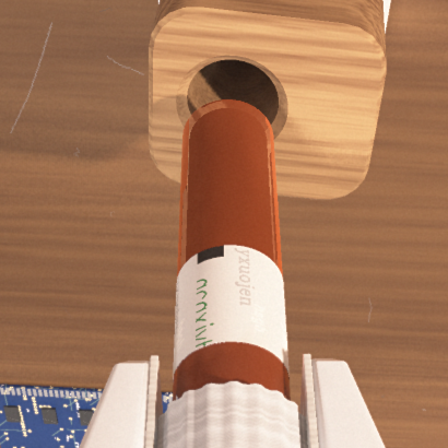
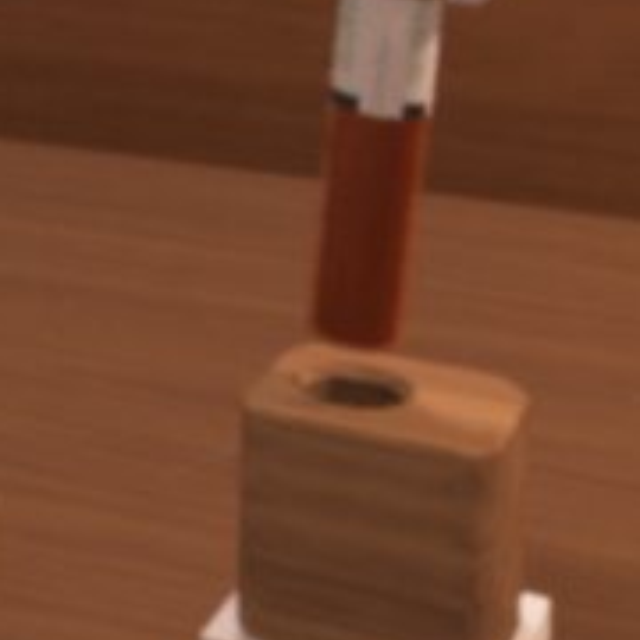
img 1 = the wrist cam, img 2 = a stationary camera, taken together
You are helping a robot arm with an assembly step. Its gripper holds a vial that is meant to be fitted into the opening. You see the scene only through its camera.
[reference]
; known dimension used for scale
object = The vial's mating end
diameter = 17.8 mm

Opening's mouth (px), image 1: (232, 106)
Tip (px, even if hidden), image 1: (228, 136)
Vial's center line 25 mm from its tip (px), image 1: (229, 215)
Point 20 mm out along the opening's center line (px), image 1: (224, 164)
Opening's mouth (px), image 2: (352, 385)
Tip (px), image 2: (352, 337)
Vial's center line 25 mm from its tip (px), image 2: (367, 206)
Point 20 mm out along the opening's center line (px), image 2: (355, 279)
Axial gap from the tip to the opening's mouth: 9 mm
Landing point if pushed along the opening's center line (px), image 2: (351, 386)
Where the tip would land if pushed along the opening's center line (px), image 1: (231, 110)
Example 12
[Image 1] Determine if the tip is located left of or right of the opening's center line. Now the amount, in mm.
0 mm
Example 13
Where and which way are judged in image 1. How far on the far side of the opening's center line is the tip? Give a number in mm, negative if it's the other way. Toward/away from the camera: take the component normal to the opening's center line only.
+1
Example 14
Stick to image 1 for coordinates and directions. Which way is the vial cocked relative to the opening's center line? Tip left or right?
Left
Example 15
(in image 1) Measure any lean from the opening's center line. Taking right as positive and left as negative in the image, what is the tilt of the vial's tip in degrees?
-5°
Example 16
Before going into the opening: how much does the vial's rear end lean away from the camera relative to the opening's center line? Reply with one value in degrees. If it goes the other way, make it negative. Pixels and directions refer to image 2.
-1
